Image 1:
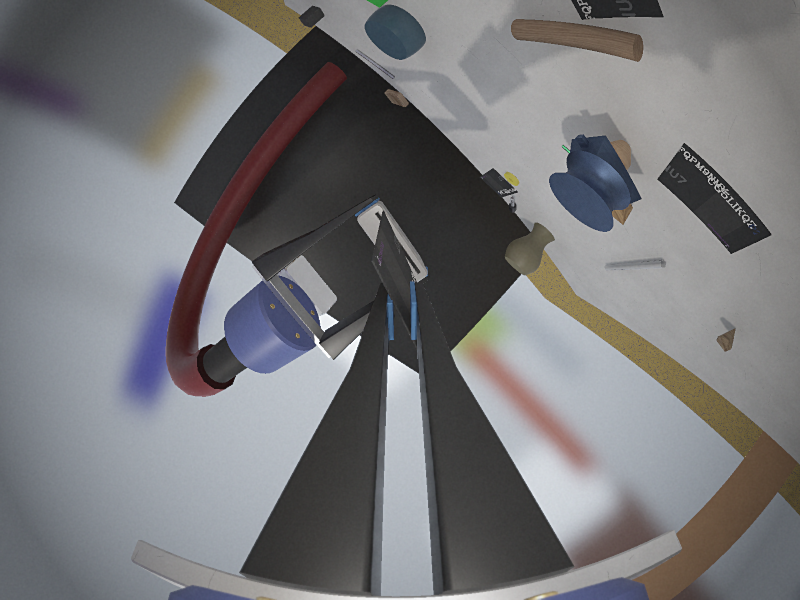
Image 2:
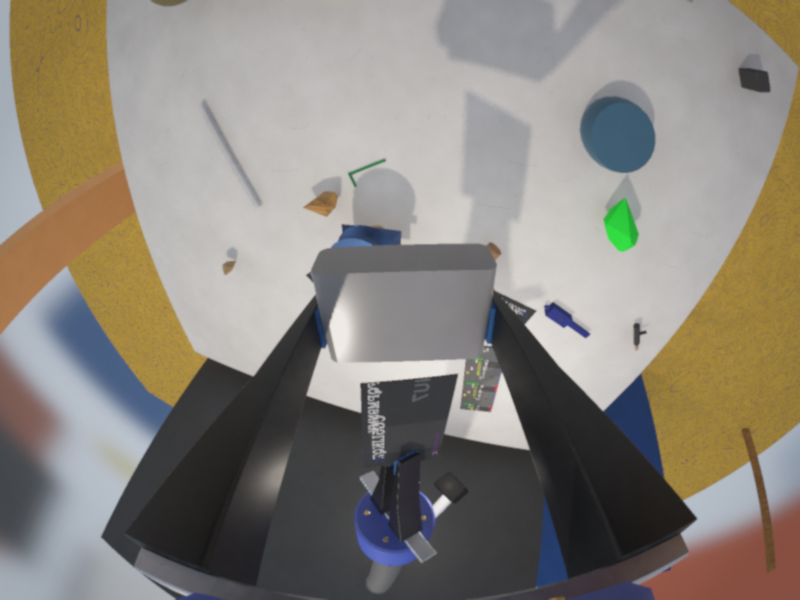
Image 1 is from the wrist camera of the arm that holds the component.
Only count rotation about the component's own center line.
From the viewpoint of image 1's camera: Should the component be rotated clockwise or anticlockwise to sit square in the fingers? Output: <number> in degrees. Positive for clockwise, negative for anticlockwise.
22
